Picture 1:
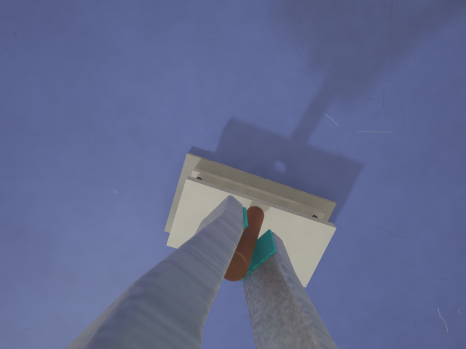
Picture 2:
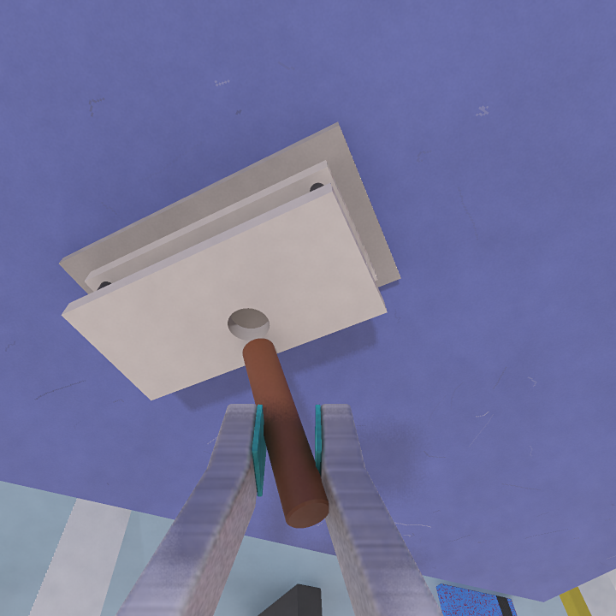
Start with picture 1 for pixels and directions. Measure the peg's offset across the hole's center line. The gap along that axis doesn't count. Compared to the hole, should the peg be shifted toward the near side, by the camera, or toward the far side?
Toward the far side, 7.2 mm.
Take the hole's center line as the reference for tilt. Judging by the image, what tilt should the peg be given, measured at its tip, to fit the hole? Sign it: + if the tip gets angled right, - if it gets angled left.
-10°
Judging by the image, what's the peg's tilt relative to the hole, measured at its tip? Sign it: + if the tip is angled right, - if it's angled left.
10°
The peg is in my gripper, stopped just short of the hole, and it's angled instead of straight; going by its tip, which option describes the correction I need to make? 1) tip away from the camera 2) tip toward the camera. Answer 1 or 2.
2
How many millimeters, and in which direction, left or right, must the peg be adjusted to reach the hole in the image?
4.7 mm, left
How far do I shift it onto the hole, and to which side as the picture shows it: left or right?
4.7 mm to the left
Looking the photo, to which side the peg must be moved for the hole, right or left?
Left
